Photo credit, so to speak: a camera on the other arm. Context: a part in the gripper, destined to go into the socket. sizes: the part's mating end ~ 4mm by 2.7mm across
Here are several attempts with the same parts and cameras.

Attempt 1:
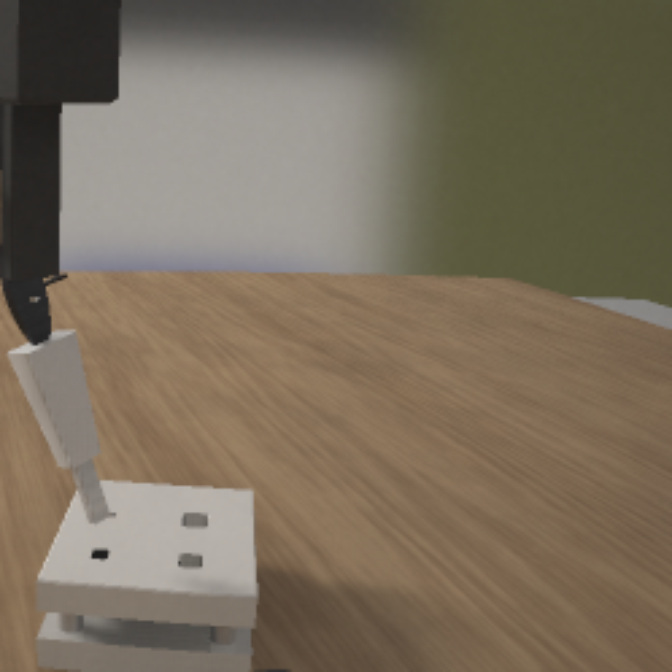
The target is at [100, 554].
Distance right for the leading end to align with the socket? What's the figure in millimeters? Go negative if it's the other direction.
0.2

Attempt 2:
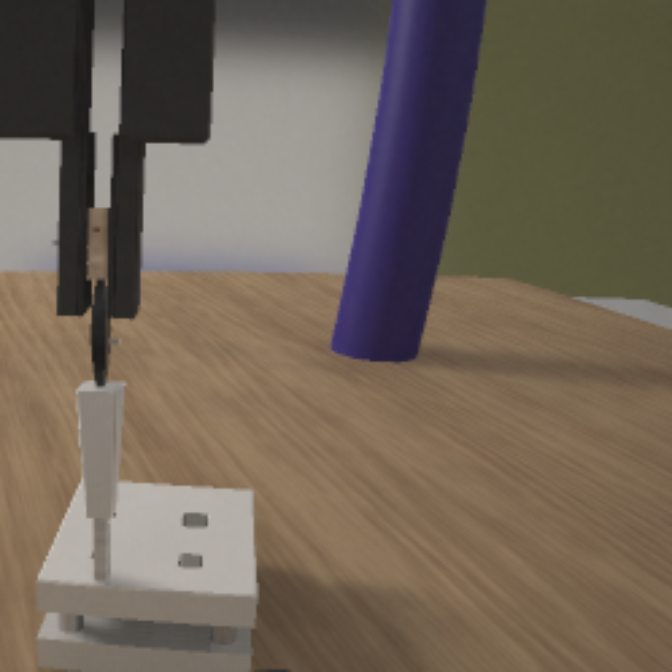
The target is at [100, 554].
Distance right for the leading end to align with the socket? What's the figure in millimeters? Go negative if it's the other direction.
-0.4

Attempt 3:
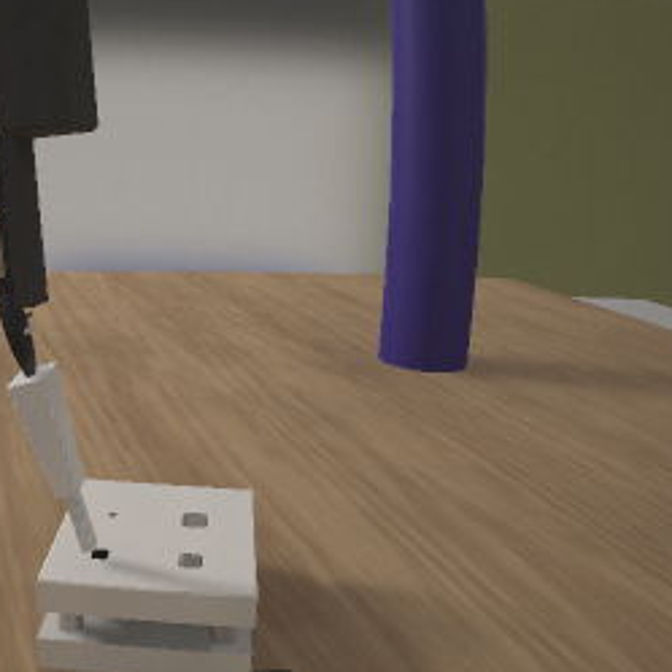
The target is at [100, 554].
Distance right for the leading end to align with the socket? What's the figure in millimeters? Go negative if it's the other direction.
1.9

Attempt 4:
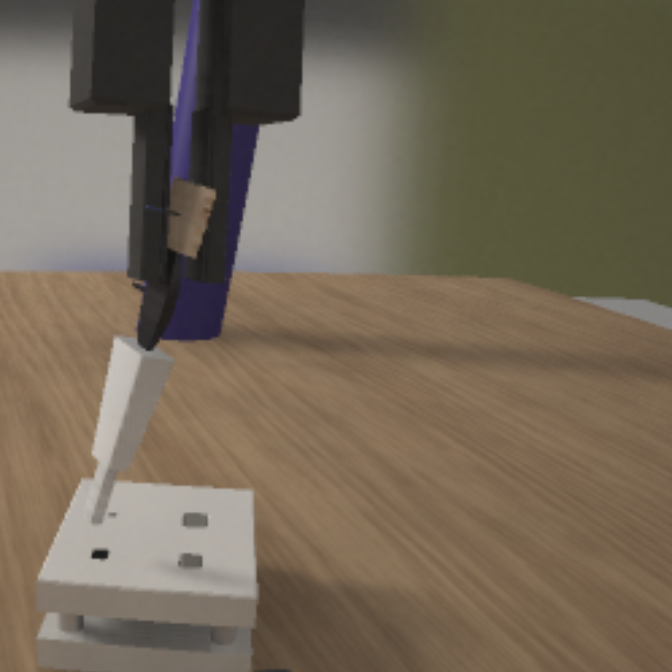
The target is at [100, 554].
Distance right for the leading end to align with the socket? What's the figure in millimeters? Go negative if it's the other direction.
1.6

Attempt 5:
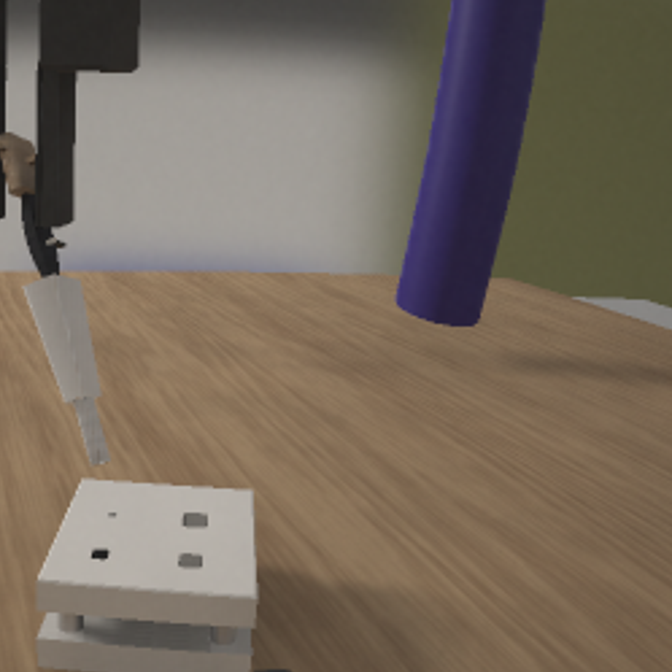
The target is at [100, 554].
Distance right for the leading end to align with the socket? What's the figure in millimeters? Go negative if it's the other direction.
0.2

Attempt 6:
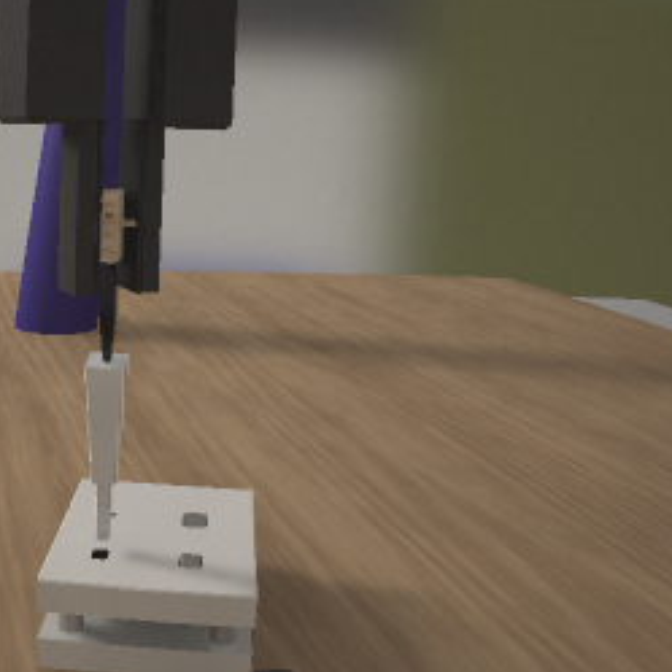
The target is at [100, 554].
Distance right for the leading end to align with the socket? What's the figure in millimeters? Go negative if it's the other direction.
-0.5
